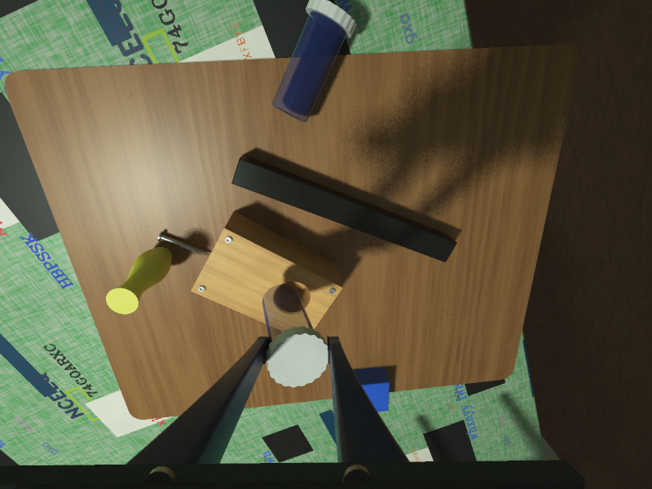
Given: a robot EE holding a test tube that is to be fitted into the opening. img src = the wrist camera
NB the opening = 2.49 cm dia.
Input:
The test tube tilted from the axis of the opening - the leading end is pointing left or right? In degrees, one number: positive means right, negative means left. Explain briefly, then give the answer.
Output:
Leading end at (281, 300)
50 mm back along its center line: (295, 348)
If it were straight, that would be at (277, 356)
The difference has a component of 17.8 px right
At about 2.08 px/mm, that's 17.8 / 2.08 = 8.6 mm
Its back end leans asin(8.6 / 50) = 10° that way, so its leading end points left
Answer: -10
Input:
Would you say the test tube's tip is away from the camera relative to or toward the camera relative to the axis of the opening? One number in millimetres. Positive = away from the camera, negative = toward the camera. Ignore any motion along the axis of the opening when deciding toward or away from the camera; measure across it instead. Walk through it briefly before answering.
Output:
Leading end at (281, 300), opening at (292, 298)
Gap along the axis ≈ 20.4 mm
Pushed straight in, it lands at (282, 284)
Its miss has a component of 13.4 px toward the camera
Scale that way ≈ 1.28 px/mm
Offset = 13.4 / 1.28 = 10.5 mm
Answer: -10.5
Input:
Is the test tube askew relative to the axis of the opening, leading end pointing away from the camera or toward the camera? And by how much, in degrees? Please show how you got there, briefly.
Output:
Leading end at (281, 300)
50 mm back along its center line: (295, 348)
If it were straight, that would be at (277, 356)
The difference has a component of 6.2 px toward the camera
At about 1.66 px/mm, that's 6.2 / 1.66 = 3.7 mm
Its back end leans asin(3.7 / 50) = 4° that way, so its leading end points away from the camera
Answer: Away, 4 degrees
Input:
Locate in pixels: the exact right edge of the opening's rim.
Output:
(310, 298)
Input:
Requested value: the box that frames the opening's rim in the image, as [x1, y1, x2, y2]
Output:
[274, 282, 310, 313]
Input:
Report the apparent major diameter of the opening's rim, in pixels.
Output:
36 px
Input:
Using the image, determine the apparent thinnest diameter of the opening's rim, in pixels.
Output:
31 px
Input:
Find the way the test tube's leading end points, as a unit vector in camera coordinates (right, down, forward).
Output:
[-0.26, -0.31, 0.91]
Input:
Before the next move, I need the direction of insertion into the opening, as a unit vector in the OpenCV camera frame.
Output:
[-0.09, -0.38, 0.92]
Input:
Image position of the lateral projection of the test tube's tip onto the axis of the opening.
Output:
(292, 315)
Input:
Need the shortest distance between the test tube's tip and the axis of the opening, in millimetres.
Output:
12.9 mm
